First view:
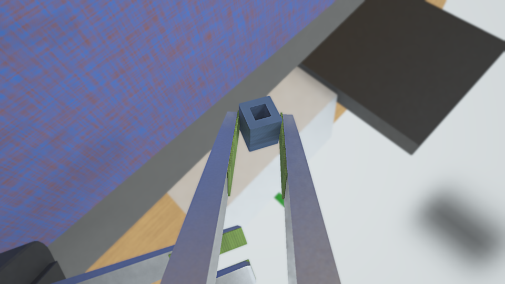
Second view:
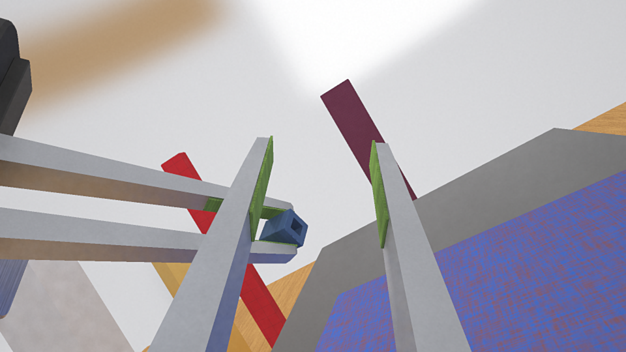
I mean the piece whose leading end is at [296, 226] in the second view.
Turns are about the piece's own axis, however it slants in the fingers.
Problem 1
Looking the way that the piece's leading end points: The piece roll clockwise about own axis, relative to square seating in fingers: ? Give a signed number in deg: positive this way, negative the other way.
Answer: -23
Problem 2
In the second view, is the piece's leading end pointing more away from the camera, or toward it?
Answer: toward
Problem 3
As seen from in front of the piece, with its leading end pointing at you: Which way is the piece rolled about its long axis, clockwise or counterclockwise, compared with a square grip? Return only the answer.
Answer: clockwise
